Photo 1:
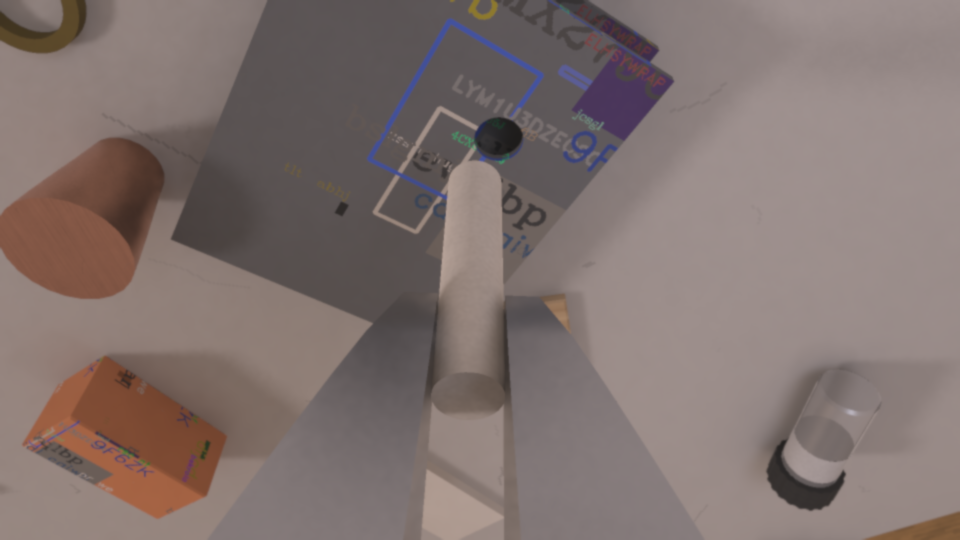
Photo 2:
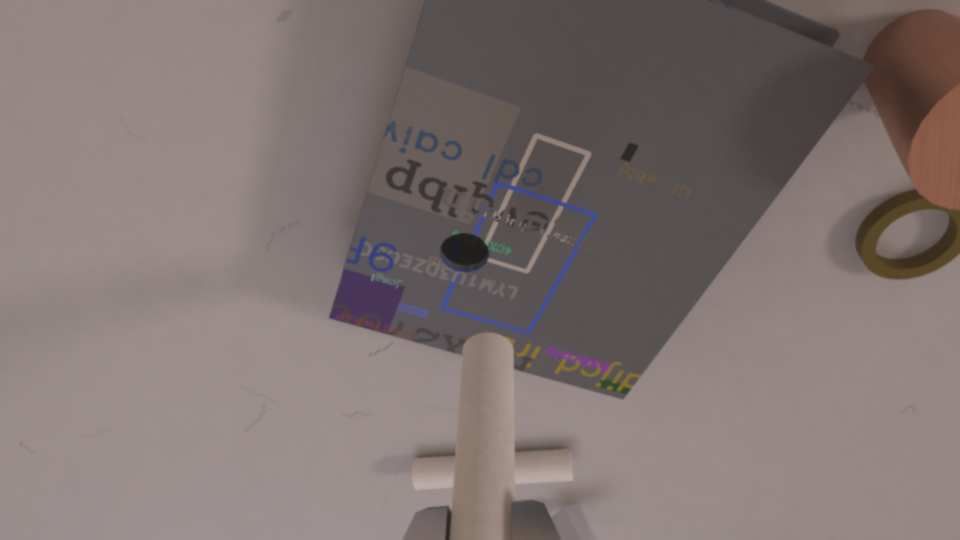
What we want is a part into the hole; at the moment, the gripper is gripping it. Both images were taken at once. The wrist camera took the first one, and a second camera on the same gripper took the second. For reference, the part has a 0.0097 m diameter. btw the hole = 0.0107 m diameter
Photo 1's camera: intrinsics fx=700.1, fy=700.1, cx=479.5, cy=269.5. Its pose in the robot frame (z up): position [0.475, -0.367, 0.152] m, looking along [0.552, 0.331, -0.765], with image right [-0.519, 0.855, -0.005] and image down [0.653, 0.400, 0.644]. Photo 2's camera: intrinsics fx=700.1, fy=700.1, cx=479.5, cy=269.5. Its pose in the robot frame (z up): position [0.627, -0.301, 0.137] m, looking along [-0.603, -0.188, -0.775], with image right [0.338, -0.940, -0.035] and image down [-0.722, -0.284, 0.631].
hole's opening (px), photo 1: (498, 139)
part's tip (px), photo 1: (474, 183)
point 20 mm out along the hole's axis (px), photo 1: (500, 191)
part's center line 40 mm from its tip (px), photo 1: (469, 342)
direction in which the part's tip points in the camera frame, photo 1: [0.01, -0.65, 0.76]
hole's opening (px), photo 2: (464, 253)
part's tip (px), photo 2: (488, 350)
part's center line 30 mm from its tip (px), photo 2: (484, 487)
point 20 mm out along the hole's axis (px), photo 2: (458, 316)
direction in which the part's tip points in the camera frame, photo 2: [0.03, -0.62, 0.78]
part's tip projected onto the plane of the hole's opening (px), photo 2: (491, 268)
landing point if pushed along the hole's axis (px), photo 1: (476, 118)
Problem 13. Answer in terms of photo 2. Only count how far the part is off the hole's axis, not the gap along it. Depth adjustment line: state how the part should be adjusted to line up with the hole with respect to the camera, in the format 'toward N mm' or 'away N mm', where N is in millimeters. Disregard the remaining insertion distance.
toward 4 mm
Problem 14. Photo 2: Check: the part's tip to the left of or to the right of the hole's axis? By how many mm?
right, 6 mm
